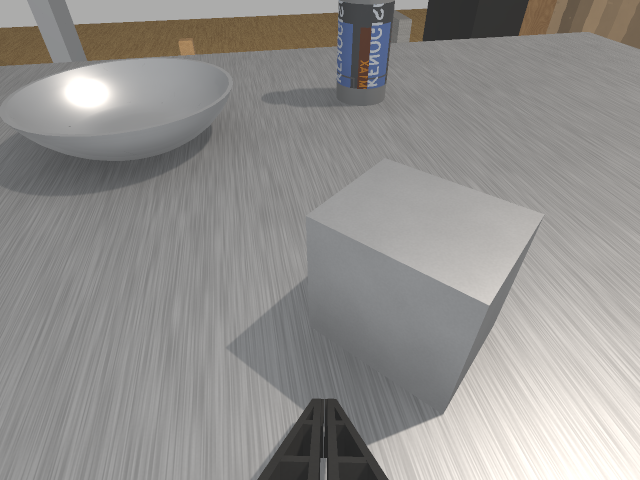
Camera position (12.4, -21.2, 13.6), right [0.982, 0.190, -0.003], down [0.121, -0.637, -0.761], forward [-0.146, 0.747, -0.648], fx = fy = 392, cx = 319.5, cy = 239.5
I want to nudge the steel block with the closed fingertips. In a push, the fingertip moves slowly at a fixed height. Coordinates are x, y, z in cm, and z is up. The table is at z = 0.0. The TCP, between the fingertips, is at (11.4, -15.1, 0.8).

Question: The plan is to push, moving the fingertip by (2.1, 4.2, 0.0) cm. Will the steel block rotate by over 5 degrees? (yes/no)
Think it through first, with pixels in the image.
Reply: The push goes from (324, 412) to (395, 321).
In the image, it goes mostly up.
The center of mass is at (412, 277). Projected to the push's height, it's at (404, 312).
The push's line passes through the center of mass.
Pushing up, through the center of mass, slides it with almost no turn.
Answer: no
